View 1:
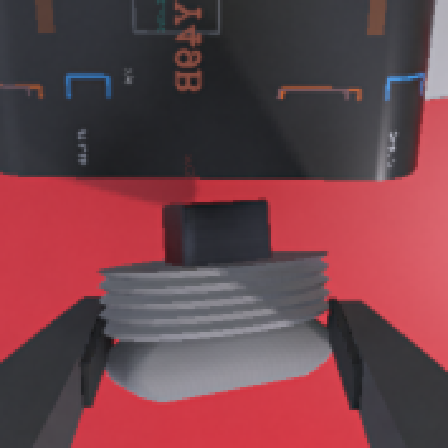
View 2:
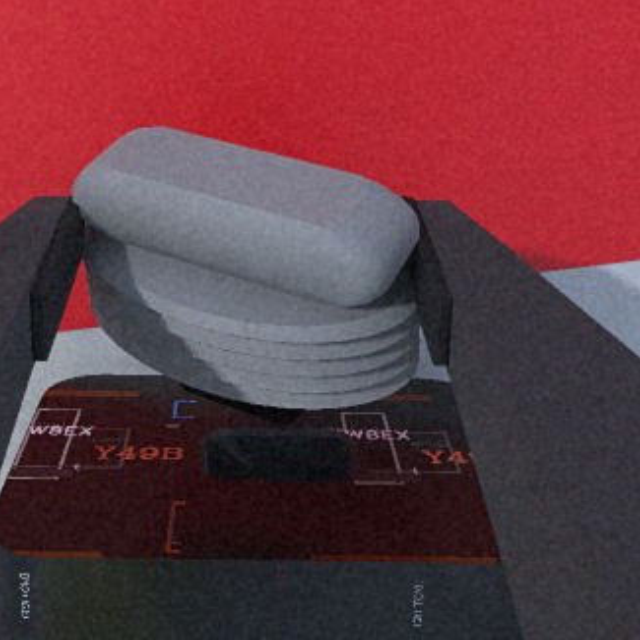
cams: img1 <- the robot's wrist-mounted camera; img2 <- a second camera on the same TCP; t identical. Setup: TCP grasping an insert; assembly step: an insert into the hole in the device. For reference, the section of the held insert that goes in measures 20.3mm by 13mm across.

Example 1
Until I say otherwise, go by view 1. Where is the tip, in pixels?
(215, 201)
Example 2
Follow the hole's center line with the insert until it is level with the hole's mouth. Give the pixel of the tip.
(215, 136)
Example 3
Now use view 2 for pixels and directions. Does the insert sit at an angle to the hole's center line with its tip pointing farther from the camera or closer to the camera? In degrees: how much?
farther, 22°
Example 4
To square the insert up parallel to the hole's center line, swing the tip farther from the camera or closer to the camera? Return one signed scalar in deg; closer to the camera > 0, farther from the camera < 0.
22
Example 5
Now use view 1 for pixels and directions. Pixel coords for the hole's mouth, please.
(193, 129)
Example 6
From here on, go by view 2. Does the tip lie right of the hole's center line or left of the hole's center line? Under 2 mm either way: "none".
left
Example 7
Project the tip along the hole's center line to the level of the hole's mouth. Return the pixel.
(250, 468)
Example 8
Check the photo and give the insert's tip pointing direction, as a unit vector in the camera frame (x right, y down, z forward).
[0.06, 0.87, 0.48]
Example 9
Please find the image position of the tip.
(251, 380)
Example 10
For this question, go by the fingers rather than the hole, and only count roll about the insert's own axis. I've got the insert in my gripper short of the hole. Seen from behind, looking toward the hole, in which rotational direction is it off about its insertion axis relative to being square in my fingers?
Clockwise
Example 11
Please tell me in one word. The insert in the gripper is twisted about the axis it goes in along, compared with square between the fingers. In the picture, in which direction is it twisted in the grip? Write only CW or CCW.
CW
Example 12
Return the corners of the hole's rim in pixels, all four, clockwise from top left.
(207, 430), (348, 431), (358, 478), (204, 476)
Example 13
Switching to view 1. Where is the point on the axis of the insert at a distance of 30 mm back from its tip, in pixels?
(223, 345)
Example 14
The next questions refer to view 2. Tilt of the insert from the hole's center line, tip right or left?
right
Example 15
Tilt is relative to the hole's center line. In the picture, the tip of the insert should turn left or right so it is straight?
left
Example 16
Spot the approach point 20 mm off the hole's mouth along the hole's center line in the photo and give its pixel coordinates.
(281, 331)
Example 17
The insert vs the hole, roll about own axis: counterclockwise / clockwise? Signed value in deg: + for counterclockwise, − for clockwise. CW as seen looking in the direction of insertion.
-29
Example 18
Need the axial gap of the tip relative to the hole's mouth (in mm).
14 mm
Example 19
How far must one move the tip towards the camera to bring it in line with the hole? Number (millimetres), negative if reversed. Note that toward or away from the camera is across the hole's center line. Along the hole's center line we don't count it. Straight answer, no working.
-5
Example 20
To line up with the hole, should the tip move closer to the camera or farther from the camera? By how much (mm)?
farther, 5 mm
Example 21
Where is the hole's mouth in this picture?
(279, 453)
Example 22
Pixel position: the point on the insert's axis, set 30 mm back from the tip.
(239, 219)
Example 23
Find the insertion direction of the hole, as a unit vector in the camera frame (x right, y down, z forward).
[-0.01, 0.99, 0.13]
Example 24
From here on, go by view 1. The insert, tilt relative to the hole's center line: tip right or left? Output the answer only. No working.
left
